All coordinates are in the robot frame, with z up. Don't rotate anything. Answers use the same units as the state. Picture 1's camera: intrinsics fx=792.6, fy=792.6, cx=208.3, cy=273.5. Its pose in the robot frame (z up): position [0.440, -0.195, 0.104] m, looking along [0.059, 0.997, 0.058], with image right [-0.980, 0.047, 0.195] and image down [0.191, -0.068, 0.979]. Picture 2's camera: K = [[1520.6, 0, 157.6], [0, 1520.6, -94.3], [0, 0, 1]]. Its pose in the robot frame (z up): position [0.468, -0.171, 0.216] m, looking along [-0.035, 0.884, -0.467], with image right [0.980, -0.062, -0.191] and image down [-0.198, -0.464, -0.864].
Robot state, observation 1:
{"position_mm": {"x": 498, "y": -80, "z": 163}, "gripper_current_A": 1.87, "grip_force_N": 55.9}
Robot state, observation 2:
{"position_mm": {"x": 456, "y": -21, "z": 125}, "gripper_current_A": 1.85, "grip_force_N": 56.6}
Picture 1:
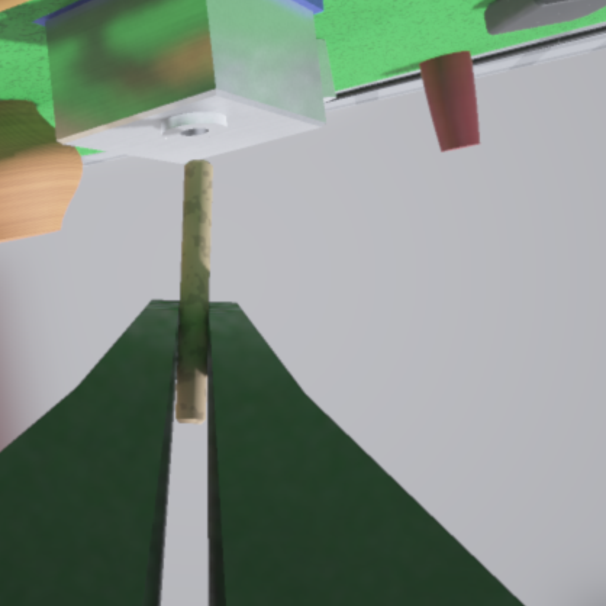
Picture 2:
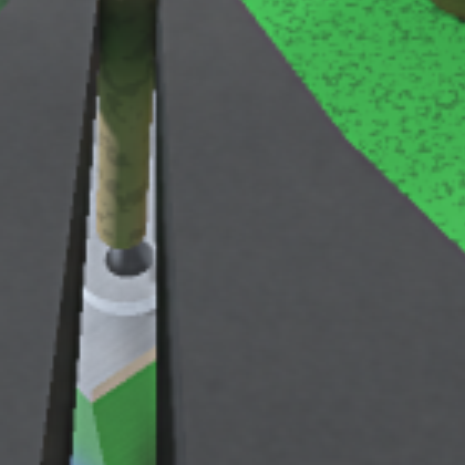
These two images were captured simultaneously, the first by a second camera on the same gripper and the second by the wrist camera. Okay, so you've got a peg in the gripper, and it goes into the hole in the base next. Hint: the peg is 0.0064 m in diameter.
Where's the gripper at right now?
{"x": 456, "y": -21, "z": 125}

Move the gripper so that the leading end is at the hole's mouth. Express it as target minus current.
{"x": 0, "y": 3, "z": -7}

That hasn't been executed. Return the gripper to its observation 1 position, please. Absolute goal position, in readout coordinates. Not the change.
{"x": 498, "y": -80, "z": 163}
